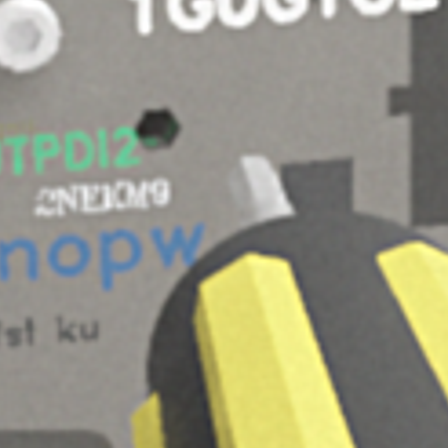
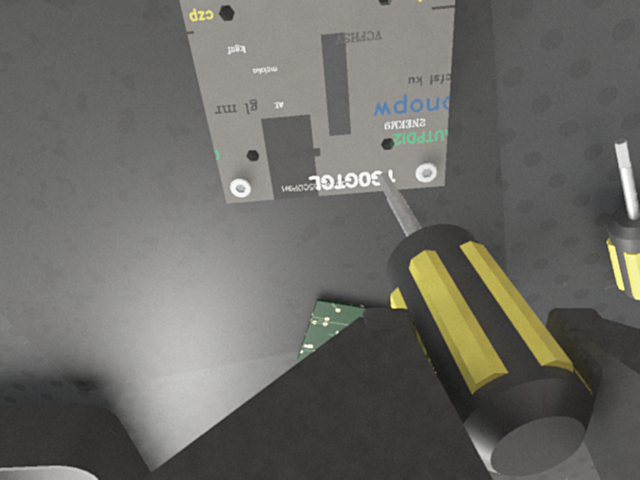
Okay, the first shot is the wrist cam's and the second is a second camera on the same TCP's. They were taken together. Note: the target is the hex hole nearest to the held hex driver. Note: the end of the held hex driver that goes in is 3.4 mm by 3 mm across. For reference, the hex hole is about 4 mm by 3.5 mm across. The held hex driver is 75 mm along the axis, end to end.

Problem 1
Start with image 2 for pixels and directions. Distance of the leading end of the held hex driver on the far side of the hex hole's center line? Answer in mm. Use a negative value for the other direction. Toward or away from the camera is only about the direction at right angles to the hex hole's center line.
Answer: 0.1
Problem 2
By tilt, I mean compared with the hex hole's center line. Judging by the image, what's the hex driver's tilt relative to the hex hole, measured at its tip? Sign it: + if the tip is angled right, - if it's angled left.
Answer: -8°
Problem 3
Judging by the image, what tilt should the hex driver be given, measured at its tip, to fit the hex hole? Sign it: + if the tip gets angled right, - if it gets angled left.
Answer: 8°
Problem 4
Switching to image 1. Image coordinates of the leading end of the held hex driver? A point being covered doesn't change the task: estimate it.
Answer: (251, 176)
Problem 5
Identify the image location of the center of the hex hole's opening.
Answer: (157, 129)
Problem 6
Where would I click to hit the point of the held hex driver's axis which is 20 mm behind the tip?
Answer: (283, 268)
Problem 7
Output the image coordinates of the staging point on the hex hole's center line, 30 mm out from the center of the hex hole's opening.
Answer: (248, 240)
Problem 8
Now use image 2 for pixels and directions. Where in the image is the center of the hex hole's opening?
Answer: (387, 144)
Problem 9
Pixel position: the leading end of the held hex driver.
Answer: (383, 177)
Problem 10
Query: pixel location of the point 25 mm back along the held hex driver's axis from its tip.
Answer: (414, 231)
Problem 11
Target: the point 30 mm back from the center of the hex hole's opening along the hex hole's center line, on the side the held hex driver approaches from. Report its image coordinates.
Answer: (402, 198)
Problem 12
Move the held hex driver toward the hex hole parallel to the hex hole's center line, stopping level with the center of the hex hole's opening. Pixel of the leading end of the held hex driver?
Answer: (376, 147)
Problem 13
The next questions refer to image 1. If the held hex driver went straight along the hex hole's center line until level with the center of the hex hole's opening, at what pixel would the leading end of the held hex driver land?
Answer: (196, 116)
